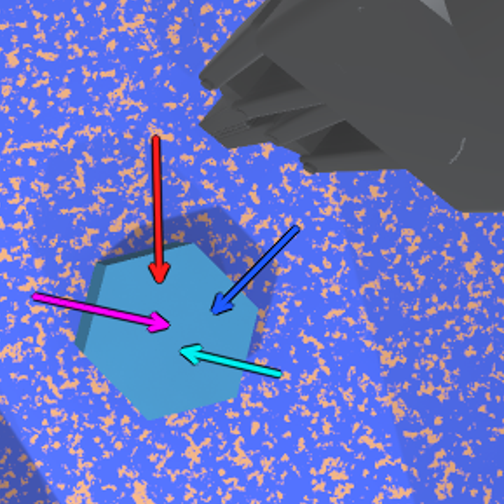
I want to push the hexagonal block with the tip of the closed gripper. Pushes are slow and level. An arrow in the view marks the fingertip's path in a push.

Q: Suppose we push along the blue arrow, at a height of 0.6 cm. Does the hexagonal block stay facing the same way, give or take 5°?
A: No
